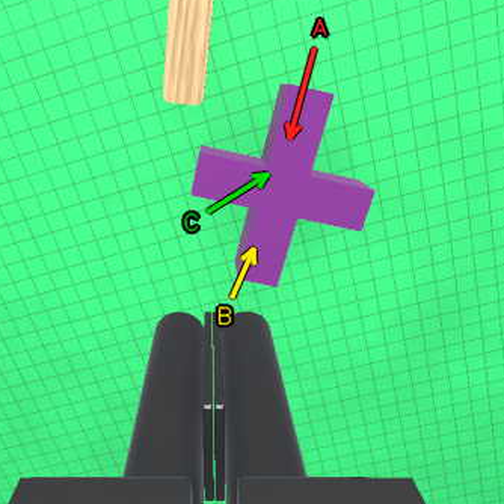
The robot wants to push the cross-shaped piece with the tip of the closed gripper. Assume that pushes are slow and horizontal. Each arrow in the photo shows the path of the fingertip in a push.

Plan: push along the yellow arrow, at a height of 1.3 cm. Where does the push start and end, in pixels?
From (232, 296) to (253, 249)

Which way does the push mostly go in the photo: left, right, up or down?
up

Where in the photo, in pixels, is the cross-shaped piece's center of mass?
(278, 187)

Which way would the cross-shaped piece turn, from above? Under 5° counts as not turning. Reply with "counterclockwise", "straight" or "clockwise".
straight
